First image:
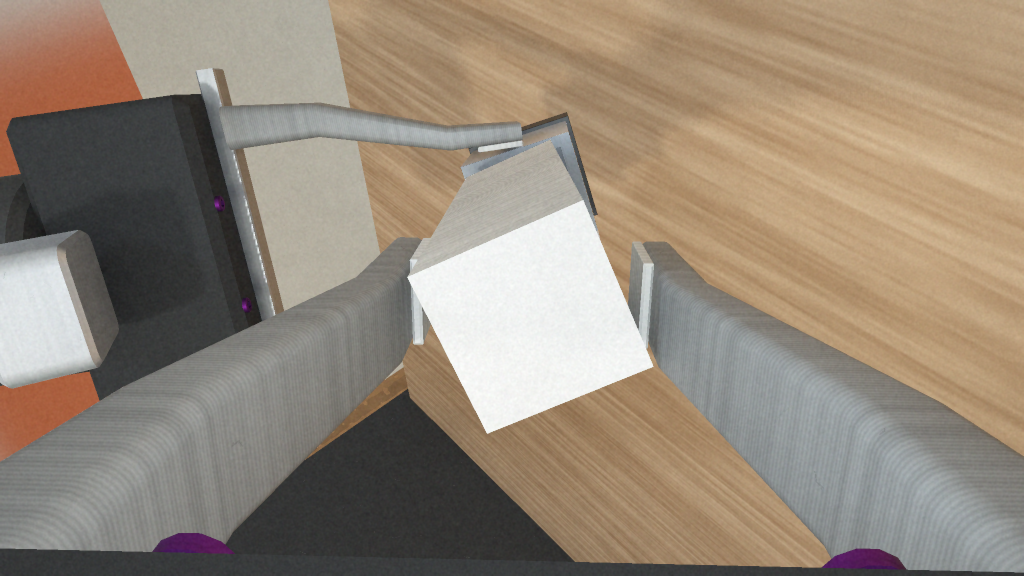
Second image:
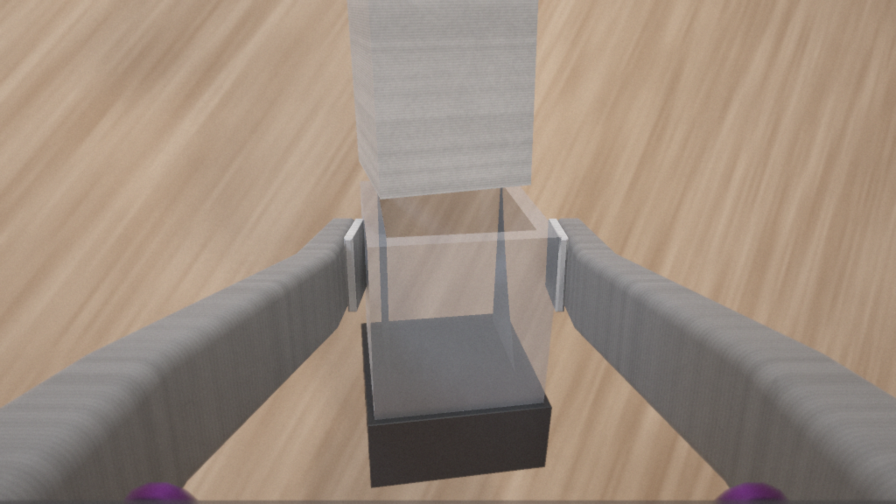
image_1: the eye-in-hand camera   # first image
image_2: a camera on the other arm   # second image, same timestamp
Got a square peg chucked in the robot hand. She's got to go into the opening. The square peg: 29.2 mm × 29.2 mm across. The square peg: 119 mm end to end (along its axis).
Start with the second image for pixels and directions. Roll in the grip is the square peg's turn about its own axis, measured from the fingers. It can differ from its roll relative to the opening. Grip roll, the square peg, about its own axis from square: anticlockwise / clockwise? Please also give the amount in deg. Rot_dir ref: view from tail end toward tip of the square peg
25 deg anticlockwise
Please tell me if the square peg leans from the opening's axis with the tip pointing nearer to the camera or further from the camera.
Nearer
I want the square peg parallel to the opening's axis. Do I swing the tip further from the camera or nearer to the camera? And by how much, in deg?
3 deg further
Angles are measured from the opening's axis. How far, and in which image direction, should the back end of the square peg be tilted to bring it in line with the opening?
2° to the right
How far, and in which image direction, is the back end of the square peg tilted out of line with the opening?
2° to the left
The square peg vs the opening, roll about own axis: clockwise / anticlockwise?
Anticlockwise
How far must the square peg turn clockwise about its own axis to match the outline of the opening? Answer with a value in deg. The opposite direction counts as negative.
6
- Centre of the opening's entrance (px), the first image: x=531, y=203
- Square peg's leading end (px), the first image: x=526, y=200
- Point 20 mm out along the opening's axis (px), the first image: x=529, y=216
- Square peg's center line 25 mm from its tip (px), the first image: x=527, y=214
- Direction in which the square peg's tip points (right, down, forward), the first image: [0.00, -0.28, 0.96]
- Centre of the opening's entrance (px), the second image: x=450, y=206
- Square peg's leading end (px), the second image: x=438, y=171
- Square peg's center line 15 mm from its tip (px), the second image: x=436, y=98
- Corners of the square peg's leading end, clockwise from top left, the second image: x=358, y=160, x=482, y=150, x=530, y=185, x=380, y=199
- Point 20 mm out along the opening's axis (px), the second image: x=452, y=113
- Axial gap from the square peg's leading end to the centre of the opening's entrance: 8.0 mm
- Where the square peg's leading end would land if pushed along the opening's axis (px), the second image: x=438, y=207
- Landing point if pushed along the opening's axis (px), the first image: x=527, y=195
